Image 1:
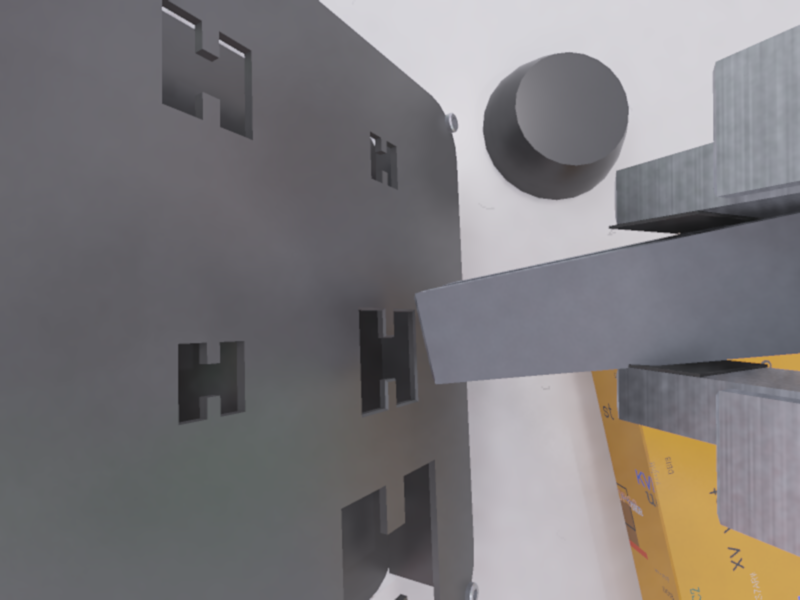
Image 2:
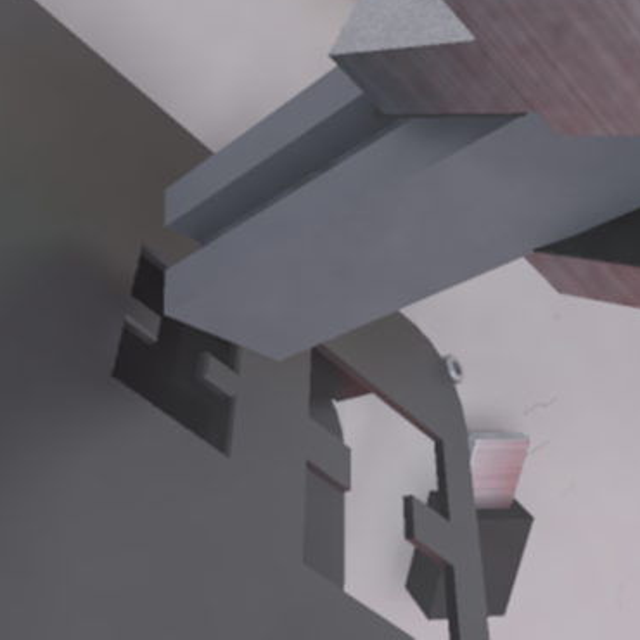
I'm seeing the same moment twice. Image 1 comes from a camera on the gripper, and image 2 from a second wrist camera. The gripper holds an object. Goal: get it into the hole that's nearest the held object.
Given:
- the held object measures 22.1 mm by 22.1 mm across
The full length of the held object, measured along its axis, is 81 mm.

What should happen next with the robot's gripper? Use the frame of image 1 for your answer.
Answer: Swing the object's back end 6.1 degrees toward the bottom of the picture, pivoting on its tip. Turn it 11.2 degrees clockwise, as seen from its back end. Move the object 7.1 mm toward the bottom of the picture and 4.6 mm nearer to the camera. Then guide it straight in.

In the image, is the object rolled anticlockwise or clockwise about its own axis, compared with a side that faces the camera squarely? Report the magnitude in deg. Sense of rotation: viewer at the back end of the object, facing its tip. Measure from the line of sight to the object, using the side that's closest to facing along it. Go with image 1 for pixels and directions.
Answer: 8.1 degrees anticlockwise

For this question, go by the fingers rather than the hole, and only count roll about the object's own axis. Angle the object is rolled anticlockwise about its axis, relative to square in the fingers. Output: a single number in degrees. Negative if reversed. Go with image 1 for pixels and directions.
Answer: 8.4
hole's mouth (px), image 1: (391, 358)
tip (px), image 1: (441, 330)
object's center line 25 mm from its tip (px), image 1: (537, 315)
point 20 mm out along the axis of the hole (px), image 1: (460, 358)
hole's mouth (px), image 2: (184, 346)
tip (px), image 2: (215, 275)
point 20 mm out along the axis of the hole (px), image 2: (279, 310)
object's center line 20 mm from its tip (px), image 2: (309, 222)
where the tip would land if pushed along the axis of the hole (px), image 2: (159, 300)
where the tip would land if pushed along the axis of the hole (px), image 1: (400, 331)

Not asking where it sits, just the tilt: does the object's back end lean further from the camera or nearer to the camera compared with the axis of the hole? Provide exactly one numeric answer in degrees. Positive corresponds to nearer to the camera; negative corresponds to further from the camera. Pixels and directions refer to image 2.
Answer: 4.1

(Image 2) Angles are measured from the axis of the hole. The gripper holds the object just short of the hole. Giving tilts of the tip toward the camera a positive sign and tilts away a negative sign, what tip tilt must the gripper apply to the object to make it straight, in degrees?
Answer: +4.1°
